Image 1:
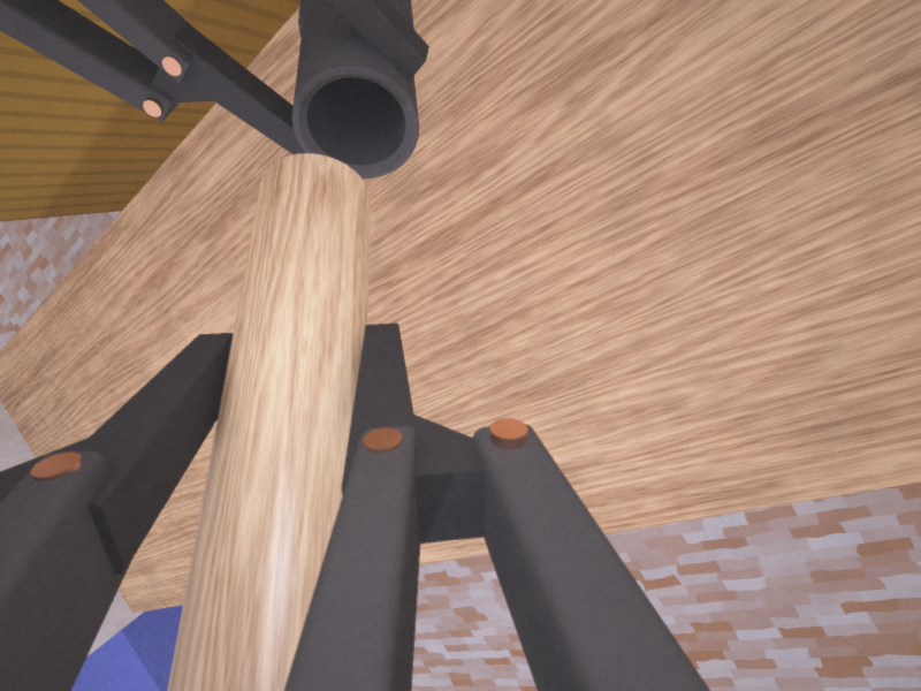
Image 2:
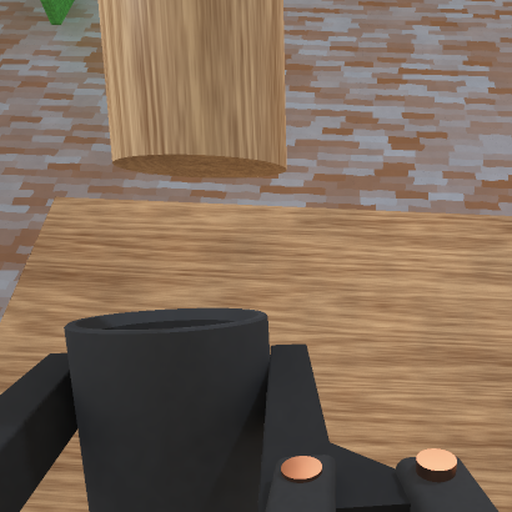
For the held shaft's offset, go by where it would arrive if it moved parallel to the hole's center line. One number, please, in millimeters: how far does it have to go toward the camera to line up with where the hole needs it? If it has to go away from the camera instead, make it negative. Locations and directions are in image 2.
-7.5 mm
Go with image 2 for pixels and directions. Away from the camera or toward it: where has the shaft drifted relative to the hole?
Toward it
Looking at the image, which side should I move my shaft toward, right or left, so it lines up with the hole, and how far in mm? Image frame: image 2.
Left, 7.0 mm
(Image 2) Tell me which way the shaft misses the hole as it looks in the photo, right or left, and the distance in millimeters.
Right, 7.0 millimeters
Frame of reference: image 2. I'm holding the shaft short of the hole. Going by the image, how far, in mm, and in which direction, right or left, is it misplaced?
7.0 mm, right
